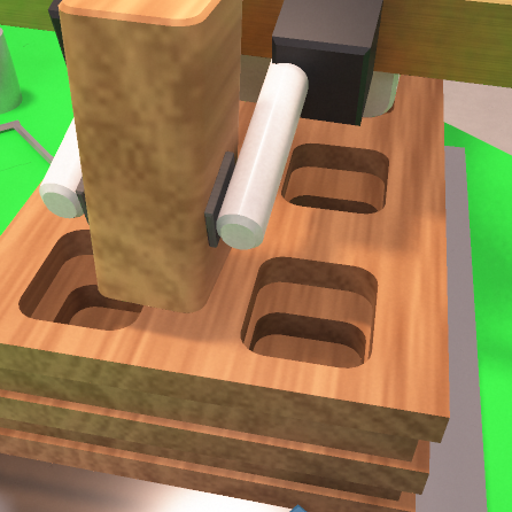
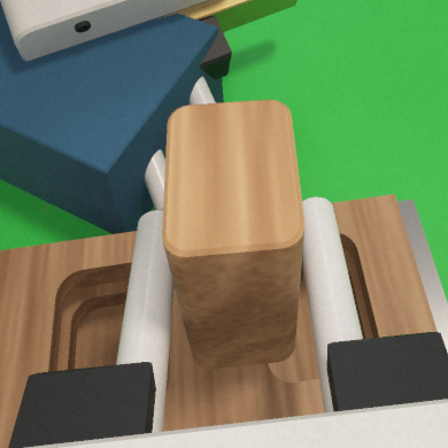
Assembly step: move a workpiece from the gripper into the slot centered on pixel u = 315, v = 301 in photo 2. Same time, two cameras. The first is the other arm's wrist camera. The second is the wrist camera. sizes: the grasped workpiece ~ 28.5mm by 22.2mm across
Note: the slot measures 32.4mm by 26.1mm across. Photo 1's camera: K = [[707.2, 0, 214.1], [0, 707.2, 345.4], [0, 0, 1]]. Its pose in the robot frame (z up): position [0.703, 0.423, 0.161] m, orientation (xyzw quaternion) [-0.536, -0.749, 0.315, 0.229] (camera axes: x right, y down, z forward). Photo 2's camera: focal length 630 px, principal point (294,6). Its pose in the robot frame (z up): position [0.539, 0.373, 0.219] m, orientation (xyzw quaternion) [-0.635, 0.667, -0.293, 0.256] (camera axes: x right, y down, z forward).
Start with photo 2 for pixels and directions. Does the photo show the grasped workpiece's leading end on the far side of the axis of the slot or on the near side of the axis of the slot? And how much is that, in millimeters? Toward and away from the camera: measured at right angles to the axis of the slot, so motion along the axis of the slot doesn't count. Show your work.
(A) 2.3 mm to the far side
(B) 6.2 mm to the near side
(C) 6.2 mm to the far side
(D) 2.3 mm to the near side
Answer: Photo 2: tip at (241,297), slot at (315,301)
Photo 1: tip at (169,264), slot at (95,275)
Let g be the gap along the axis, d the offset away from photo 2's camera, and s the offset to the right in photo 2
s ≈ -17.0 mm
In photo 2 it looks -1.9 mm out along the axis: 0.36 g + 0.92 d + 0.13 s = -1.9
In photo 1 it looks 0.5 mm out along the axis: 0.79 g - 0.5 d + 0.35 s = 0.5
Solving: g = 6.7 mm, d = -2.3 mm
Answer: D
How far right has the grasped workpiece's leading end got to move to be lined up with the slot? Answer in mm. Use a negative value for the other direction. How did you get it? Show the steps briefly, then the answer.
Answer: Tip at (241,297), slot at (315,301)
Gap along the axis ≈ 6.8 mm
Pushed straight in, it lands at (242,309)
Its miss has a component of 72.0 px left
Scale that way ≈ 4.24 px/mm
Offset = 72.0 / 4.24 = 17.0 mm
Answer: 17.0
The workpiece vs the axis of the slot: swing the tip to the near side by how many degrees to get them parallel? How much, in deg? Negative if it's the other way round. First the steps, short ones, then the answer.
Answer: If it were straight, the workpiece would be seen about 21° from end-on
It's seen about 21° from end-on
Its back end leans 21 - 21 = 0°
Answer: 0
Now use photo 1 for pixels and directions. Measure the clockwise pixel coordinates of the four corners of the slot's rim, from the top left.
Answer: (66,226), (172,241), (130,334), (9,315)
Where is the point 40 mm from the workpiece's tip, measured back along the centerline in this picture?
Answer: (160,74)
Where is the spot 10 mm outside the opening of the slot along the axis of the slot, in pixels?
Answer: (90,238)
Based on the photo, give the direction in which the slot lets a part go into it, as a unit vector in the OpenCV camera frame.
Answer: [0.00, 0.72, 0.70]
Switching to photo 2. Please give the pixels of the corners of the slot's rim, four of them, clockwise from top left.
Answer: (252,244), (352,229), (386,366), (270,387)
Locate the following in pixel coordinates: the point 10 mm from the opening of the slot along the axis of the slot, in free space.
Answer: (317,284)
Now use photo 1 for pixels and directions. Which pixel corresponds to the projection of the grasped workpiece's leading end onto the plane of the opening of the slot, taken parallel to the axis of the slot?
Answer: (170,289)
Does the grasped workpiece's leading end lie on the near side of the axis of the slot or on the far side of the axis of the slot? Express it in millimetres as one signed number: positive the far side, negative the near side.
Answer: -7.0
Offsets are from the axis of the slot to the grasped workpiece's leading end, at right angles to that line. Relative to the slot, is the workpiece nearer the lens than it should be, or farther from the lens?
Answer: Nearer
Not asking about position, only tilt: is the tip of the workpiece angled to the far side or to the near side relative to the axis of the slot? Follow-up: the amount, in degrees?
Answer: 0°
